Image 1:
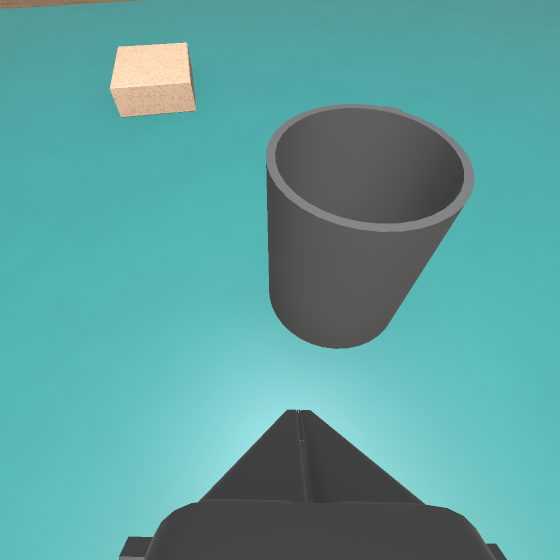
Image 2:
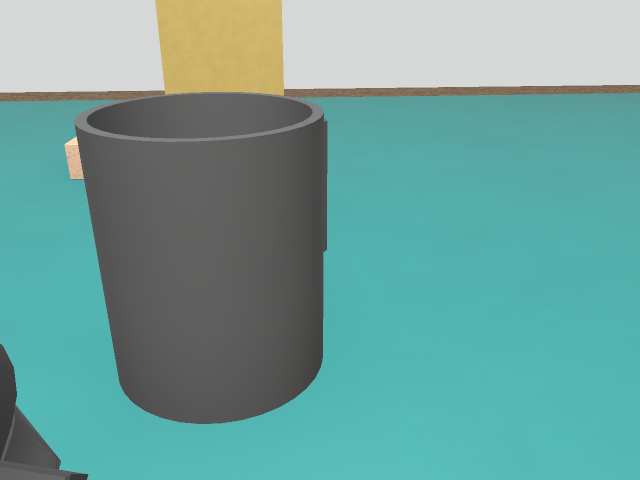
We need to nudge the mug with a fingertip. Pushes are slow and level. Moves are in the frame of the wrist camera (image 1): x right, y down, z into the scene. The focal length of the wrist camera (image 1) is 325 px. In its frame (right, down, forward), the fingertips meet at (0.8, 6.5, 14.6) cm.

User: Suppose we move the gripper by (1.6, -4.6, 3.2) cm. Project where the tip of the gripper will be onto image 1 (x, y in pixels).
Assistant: (324, 315)

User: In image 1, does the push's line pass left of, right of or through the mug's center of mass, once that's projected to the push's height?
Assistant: Through it

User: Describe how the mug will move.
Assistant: It slides along with almost no turn.
